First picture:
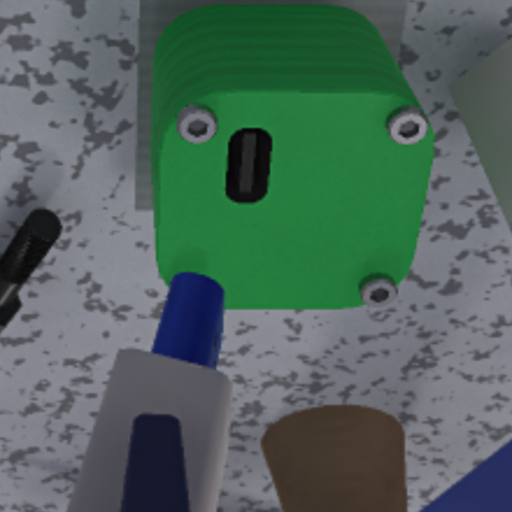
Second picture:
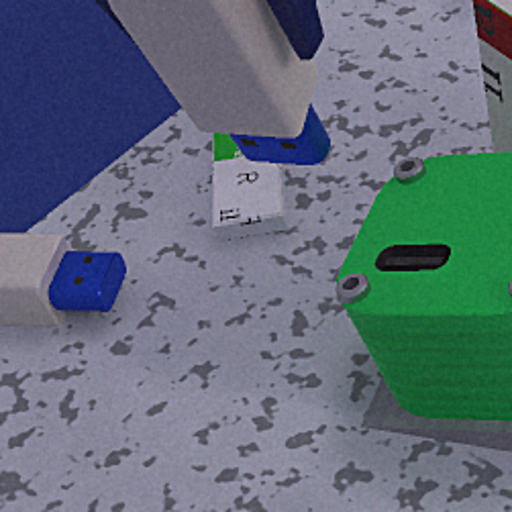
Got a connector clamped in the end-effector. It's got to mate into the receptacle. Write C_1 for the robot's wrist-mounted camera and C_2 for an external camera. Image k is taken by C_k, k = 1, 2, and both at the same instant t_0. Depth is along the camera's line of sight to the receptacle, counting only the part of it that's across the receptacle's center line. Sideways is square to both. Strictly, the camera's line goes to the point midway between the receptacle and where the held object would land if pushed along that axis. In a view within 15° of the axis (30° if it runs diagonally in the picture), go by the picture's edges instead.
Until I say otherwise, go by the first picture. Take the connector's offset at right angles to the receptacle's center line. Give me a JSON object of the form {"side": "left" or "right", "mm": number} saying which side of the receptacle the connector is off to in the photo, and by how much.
{"side": "left", "mm": 10}

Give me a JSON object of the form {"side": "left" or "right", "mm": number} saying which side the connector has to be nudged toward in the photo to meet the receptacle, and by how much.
{"side": "right", "mm": 10}

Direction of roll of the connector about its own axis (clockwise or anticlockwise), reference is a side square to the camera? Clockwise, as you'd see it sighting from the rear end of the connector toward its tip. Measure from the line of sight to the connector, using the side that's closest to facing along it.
anticlockwise

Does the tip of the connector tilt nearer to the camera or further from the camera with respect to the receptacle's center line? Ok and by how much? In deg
7° nearer

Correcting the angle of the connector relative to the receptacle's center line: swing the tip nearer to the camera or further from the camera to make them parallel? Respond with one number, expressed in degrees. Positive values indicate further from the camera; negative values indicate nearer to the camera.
7

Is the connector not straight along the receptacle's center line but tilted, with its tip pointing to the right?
yes

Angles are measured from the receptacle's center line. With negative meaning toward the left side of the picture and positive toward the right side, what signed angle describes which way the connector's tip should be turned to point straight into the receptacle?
-18°

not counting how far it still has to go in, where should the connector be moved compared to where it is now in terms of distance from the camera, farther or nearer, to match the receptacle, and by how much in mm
farther, 7 mm

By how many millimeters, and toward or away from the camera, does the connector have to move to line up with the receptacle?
7 mm away from the camera.
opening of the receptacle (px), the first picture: (248,166)
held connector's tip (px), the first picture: (197,309)
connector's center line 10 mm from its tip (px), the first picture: (177,389)
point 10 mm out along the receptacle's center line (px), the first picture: (257,210)
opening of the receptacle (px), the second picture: (412,257)
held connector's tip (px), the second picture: (286,146)
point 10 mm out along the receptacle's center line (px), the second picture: (392,214)
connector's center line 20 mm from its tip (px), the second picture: (233,60)
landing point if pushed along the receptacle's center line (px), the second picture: (368,301)
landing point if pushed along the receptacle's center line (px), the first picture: (179,141)
